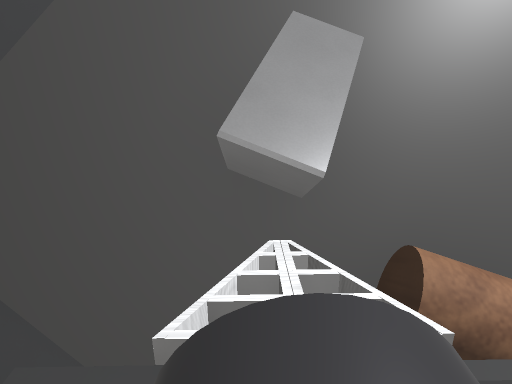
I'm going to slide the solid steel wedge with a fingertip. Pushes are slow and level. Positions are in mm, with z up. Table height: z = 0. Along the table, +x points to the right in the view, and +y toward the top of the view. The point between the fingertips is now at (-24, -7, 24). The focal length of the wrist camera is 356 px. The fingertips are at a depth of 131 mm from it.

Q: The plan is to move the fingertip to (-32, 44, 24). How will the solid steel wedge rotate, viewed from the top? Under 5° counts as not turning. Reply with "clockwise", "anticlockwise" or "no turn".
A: clockwise

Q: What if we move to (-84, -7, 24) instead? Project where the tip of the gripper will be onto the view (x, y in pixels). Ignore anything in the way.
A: (116, 246)
